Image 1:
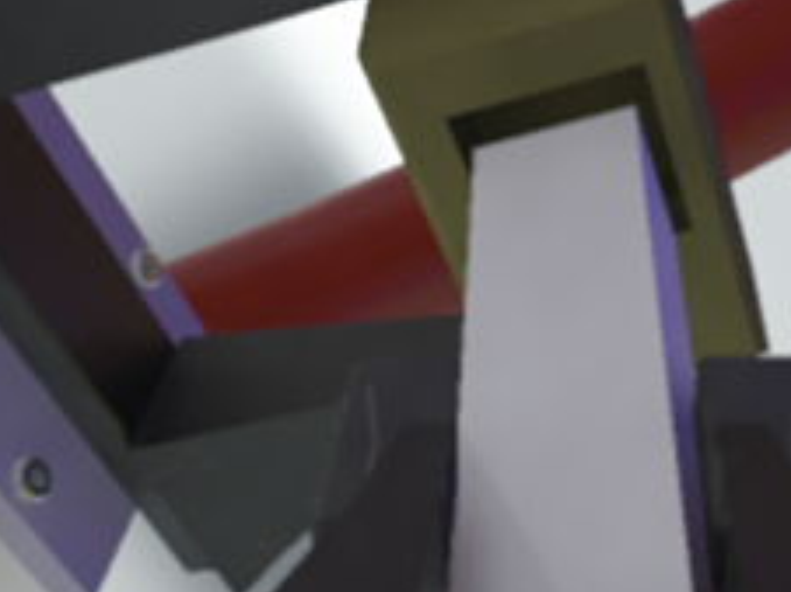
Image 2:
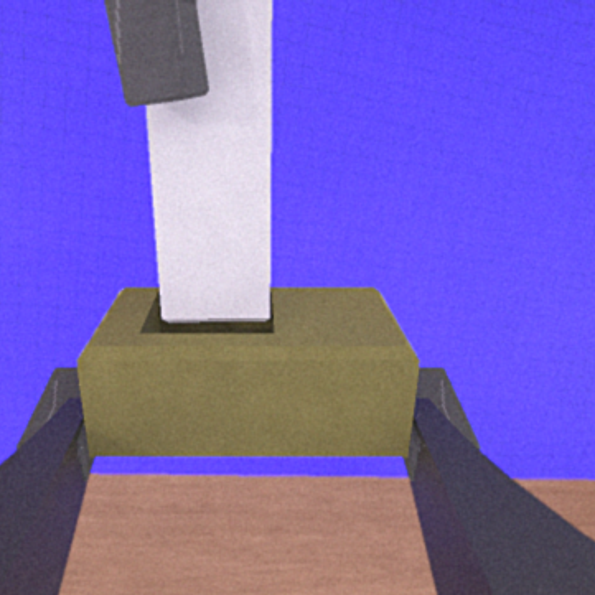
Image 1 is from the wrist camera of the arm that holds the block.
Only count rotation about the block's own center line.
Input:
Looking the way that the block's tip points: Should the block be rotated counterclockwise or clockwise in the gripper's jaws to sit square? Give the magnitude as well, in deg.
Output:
Clockwise, 16 deg
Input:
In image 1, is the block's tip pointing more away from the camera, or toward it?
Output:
Away
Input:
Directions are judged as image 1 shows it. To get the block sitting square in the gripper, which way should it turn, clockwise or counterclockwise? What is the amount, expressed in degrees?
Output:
Clockwise, 16 deg
